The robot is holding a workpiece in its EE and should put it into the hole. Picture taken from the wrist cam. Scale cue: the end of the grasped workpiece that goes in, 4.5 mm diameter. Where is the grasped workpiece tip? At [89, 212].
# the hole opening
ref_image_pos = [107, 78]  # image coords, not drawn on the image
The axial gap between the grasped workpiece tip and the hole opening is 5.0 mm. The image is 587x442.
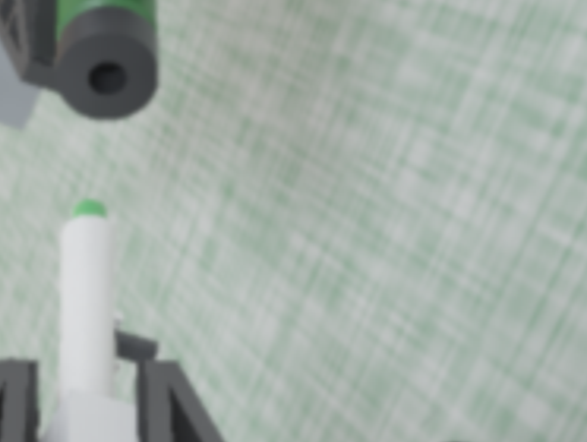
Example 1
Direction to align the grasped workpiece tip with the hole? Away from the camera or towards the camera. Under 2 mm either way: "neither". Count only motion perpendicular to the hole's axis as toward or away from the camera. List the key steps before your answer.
Tip at [89, 212], hole at [107, 78]
Gap along the axis ≈ 5.0 mm
Pushed straight in, it lands at [90, 186]
Its miss has a component of 107.7 px away from the camera
Scale that way ≈ 6.62 px/mm
Offset = 107.7 / 6.62 = 16.3 mm
Final answer: towards

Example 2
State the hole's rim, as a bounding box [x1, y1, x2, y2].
[87, 61, 127, 95]

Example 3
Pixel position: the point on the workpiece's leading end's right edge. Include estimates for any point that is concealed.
[107, 212]

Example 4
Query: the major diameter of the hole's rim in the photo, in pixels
40 px

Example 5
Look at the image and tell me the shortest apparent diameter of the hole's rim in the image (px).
34 px

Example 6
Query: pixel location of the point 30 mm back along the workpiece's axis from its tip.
[86, 390]

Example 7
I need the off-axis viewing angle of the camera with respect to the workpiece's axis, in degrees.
40 deg

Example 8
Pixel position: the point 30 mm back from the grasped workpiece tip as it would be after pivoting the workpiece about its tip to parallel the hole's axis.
[86, 390]

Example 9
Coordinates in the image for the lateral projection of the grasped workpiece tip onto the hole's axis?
[107, 104]
